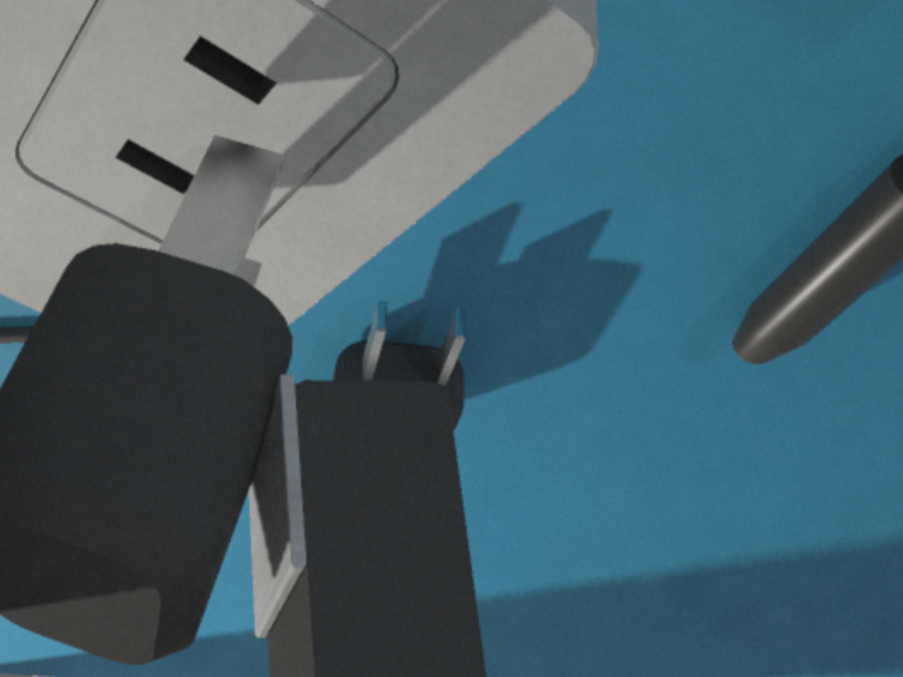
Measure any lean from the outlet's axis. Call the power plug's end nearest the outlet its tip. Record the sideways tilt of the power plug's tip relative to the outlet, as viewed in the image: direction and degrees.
Right, 11°
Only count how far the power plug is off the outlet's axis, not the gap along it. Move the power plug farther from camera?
No
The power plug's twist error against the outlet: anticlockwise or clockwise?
The twist error is anticlockwise.
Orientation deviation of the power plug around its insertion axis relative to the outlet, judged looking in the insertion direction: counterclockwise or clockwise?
counterclockwise
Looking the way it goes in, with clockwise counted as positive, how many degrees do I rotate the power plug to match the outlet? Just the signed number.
+27
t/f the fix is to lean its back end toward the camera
false
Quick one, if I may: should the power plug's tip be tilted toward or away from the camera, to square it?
Toward
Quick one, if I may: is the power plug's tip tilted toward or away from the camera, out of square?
Away
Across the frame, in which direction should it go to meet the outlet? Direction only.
left
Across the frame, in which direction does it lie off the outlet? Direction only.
right
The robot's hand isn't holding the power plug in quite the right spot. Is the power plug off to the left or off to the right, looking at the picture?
It's off to the right.
